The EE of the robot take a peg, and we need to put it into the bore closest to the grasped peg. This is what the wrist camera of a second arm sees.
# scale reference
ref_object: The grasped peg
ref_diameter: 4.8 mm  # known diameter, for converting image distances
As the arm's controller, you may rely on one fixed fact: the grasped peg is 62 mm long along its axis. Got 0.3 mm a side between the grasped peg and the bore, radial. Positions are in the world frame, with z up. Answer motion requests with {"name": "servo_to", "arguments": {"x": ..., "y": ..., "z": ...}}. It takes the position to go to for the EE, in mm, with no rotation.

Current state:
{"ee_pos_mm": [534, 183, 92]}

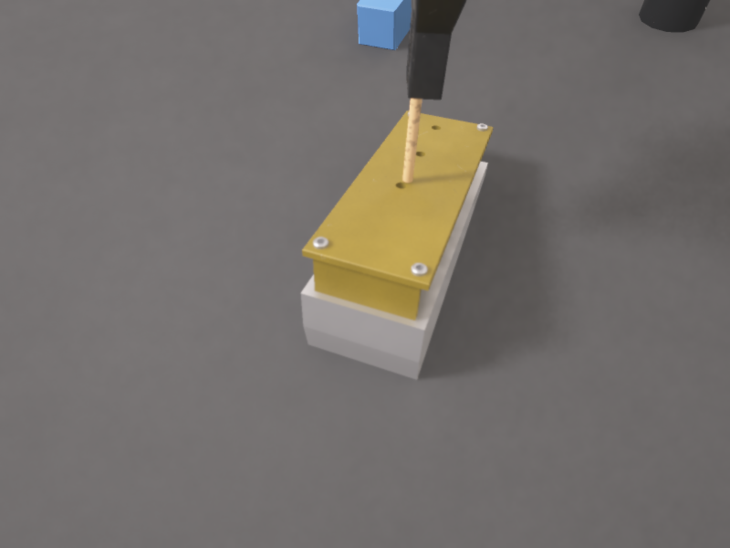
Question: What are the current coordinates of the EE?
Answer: [534, 183, 92]
